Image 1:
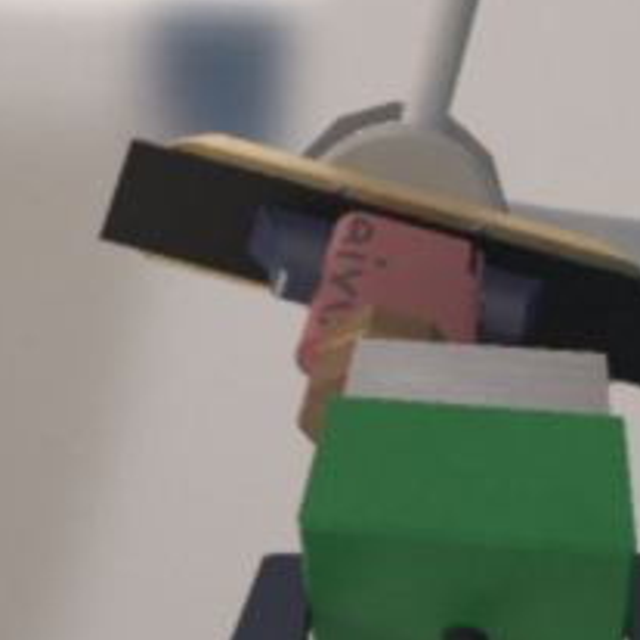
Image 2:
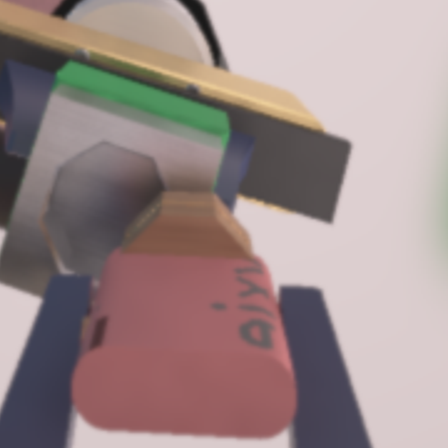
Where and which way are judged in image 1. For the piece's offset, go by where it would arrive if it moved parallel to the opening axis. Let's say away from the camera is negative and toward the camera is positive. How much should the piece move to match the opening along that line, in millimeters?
+3.5 mm
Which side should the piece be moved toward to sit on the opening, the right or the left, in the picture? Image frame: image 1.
right
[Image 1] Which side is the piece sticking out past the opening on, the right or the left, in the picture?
left
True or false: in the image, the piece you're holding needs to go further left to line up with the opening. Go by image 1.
False
